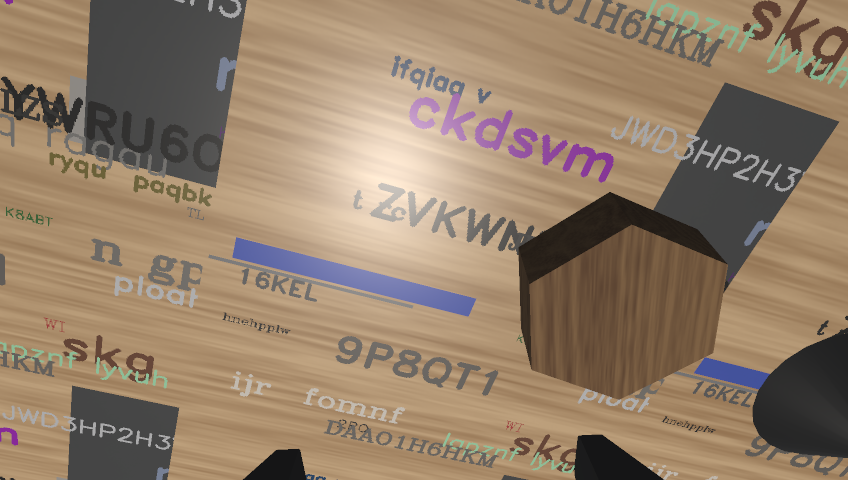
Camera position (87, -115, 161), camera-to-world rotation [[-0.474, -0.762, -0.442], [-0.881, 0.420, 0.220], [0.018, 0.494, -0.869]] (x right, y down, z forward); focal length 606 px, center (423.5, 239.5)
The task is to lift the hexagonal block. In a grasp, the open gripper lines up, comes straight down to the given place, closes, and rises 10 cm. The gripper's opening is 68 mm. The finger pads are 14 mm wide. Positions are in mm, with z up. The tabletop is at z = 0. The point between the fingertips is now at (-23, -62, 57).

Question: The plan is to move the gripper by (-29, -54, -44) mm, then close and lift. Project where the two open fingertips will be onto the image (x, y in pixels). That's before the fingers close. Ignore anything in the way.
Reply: (520, 350) and (737, 339)

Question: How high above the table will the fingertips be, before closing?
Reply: 13 mm

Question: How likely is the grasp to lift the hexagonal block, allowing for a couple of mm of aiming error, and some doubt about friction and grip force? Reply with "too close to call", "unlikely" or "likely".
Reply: likely
